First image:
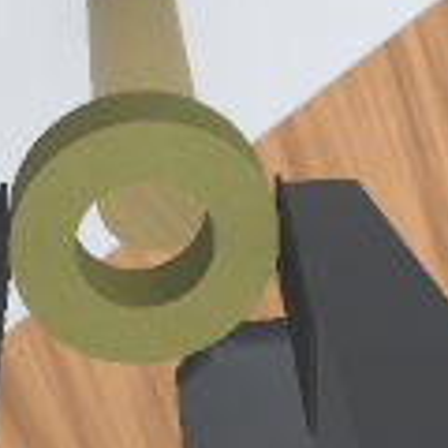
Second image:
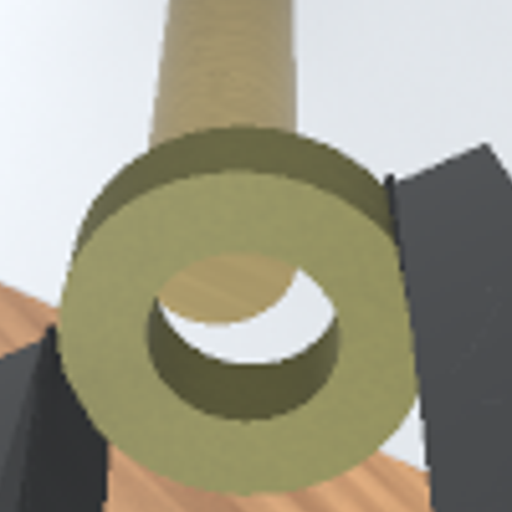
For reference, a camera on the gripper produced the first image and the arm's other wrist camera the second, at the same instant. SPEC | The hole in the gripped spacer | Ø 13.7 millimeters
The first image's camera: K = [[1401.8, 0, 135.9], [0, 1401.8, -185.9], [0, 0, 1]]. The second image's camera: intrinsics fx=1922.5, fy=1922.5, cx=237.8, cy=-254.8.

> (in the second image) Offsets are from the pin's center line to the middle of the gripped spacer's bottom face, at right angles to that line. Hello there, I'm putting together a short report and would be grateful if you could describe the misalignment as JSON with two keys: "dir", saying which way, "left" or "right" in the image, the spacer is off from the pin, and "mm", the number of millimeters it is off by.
{"dir": "right", "mm": 2.4}
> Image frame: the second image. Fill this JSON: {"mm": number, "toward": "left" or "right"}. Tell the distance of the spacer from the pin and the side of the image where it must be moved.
{"mm": 2.4, "toward": "left"}
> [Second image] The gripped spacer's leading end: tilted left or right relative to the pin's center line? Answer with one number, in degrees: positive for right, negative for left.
2
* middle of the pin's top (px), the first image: [156, 198]
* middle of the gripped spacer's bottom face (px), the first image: [138, 208]
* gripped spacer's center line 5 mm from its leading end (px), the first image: [143, 235]
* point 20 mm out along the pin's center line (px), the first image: [171, 312]
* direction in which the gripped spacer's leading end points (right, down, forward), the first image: [-0.10, -0.25, 0.96]
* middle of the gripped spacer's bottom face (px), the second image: [248, 283]
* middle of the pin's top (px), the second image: [216, 252]
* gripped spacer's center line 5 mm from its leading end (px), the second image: [244, 323]
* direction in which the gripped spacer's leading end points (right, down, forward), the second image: [0.06, -0.29, 0.95]
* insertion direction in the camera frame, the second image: [0.02, -0.27, 0.96]
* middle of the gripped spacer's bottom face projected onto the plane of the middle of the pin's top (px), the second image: [248, 255]
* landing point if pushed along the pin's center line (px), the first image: [136, 188]
